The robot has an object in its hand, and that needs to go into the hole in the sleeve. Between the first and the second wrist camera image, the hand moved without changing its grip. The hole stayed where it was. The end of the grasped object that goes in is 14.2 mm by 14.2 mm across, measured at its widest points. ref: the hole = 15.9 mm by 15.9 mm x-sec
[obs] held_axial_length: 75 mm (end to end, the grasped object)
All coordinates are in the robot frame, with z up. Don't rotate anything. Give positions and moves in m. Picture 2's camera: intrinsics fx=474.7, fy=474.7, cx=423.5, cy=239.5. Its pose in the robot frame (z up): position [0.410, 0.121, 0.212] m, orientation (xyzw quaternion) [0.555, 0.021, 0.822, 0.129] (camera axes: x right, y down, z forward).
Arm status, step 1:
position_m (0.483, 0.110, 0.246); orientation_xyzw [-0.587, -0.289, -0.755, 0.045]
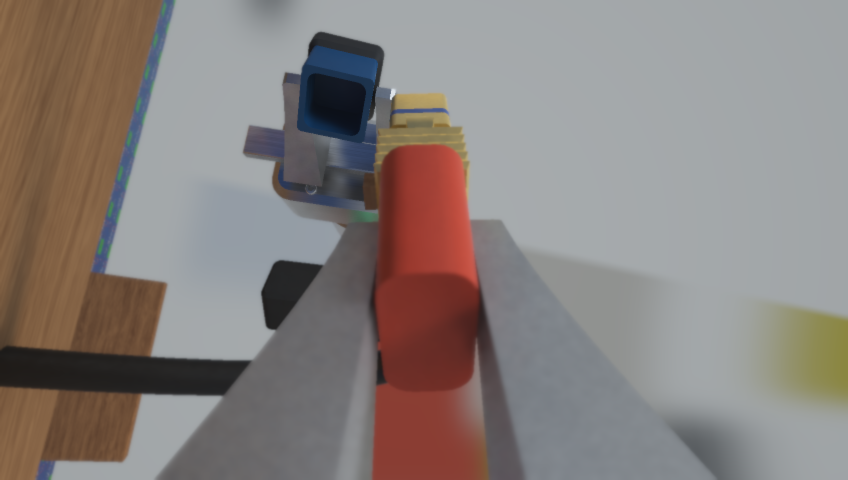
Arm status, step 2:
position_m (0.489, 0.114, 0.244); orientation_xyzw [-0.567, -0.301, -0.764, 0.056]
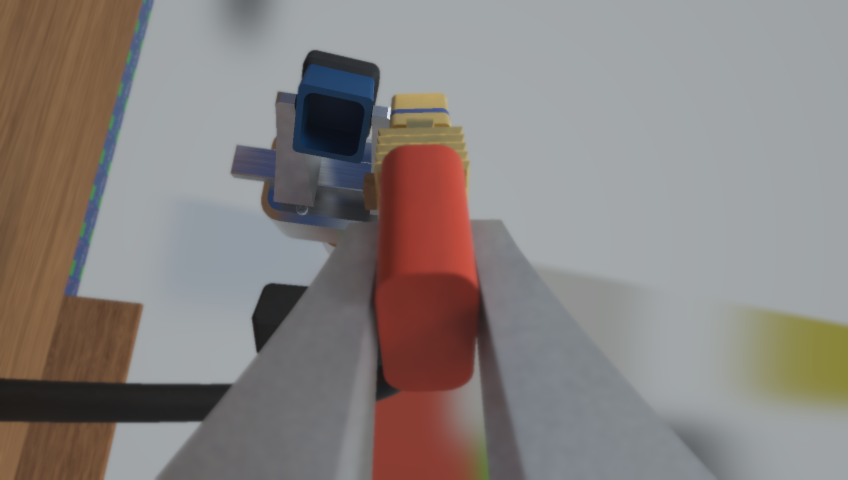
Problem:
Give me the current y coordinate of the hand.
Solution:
0.114

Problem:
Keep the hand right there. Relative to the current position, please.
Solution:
(0.000, 0.000, 0.000)
